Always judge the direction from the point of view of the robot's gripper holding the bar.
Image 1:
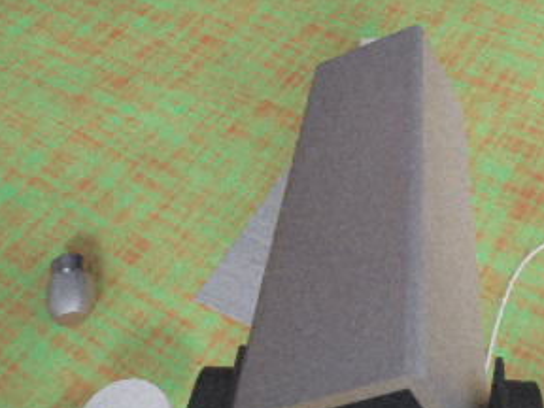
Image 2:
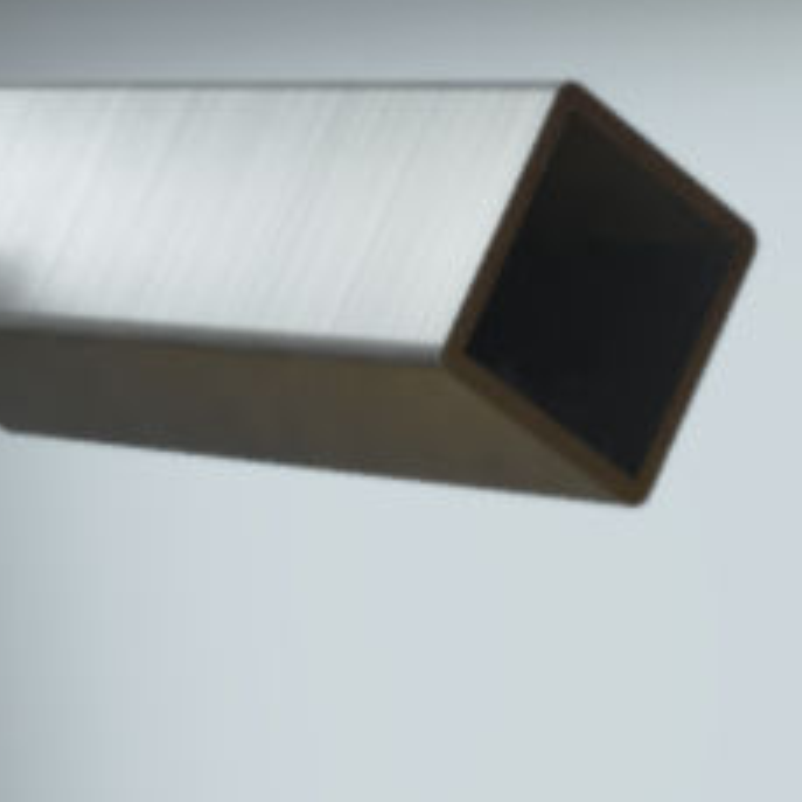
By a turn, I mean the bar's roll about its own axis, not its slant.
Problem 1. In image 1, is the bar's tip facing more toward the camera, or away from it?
Away
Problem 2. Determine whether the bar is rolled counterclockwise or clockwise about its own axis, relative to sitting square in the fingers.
Counterclockwise
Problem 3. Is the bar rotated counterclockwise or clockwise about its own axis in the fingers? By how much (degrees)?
26° counterclockwise
